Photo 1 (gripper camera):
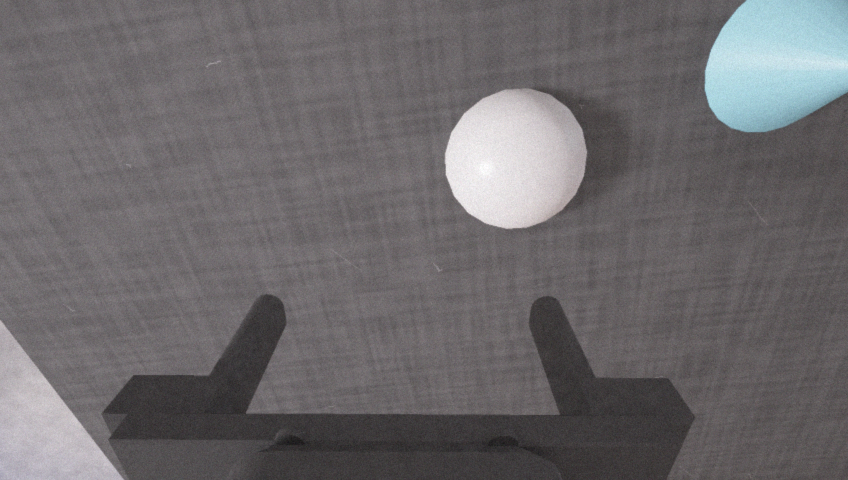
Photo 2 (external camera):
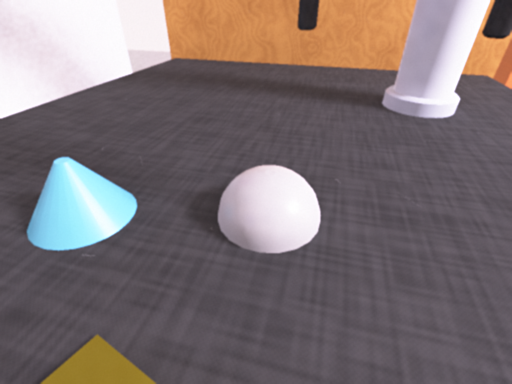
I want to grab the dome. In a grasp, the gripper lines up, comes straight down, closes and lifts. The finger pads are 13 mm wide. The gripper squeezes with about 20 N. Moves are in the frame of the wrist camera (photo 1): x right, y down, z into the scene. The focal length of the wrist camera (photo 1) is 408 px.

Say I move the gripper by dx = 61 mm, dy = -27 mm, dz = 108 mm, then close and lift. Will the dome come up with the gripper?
No
